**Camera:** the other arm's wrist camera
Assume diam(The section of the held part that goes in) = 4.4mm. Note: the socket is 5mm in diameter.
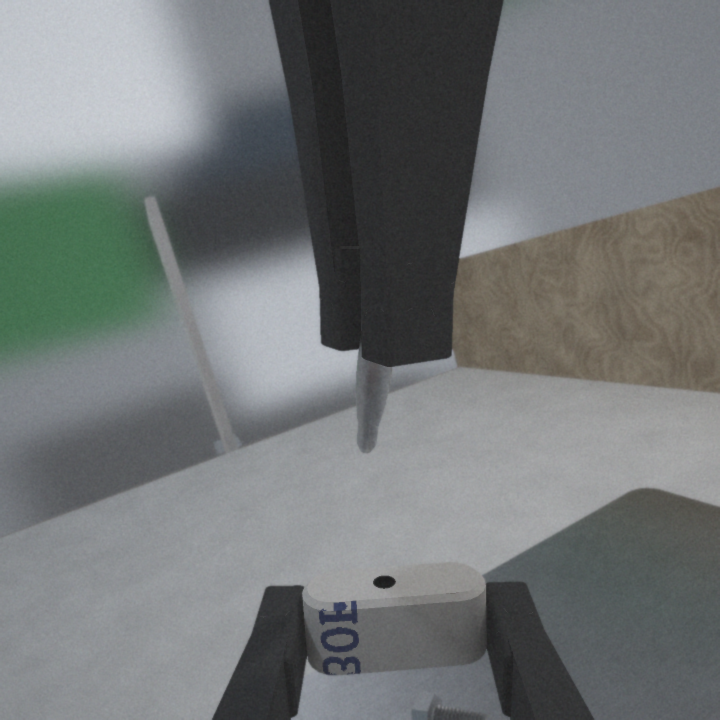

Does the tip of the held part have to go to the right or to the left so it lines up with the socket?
right

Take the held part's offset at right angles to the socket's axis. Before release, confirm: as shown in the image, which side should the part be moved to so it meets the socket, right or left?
Right

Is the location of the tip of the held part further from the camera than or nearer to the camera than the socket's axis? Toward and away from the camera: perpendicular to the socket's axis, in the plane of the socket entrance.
further

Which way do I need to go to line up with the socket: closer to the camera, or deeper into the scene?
Closer to the camera.

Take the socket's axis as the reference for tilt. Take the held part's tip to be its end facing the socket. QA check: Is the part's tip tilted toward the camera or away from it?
The tip is tilted 14° away from the camera.

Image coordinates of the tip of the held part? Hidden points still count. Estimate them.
(365, 450)

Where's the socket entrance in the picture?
(384, 581)

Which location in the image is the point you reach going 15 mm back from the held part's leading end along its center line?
(372, 387)

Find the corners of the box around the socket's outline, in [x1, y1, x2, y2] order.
[373, 575, 395, 588]

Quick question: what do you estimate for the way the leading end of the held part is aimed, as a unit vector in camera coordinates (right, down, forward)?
[-0.09, 0.92, 0.37]

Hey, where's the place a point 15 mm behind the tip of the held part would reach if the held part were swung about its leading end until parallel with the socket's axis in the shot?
(361, 382)

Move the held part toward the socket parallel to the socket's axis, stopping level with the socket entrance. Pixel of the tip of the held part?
(372, 574)
